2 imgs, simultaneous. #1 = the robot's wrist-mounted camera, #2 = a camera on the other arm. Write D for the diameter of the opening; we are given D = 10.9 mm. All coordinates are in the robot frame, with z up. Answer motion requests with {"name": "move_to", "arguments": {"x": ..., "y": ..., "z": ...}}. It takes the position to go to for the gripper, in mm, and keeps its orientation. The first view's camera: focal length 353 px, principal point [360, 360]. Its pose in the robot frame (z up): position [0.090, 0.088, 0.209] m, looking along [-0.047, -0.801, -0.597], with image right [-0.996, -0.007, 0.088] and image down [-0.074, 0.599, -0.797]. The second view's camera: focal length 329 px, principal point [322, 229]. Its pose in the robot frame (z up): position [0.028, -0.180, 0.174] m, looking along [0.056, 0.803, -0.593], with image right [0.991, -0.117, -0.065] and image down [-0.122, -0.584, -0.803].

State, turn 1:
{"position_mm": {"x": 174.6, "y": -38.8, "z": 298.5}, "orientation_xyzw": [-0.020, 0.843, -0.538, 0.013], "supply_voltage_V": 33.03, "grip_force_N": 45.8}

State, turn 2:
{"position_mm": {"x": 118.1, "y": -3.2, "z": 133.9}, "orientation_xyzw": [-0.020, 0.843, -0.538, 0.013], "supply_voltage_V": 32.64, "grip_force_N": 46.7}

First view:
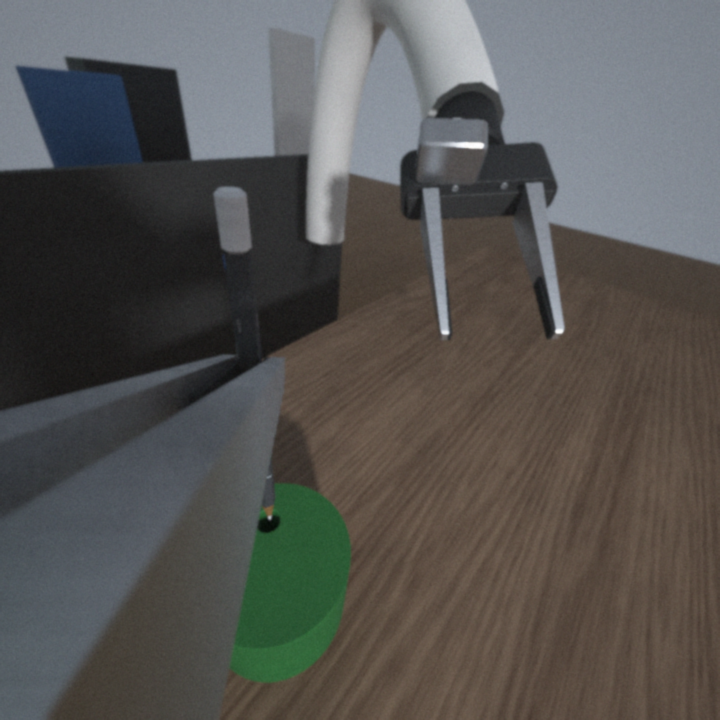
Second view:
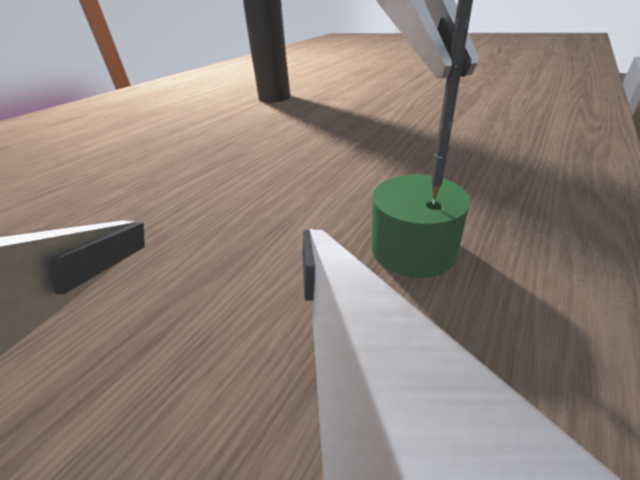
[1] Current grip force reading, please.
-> 46.7 N

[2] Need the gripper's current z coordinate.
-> 133.9
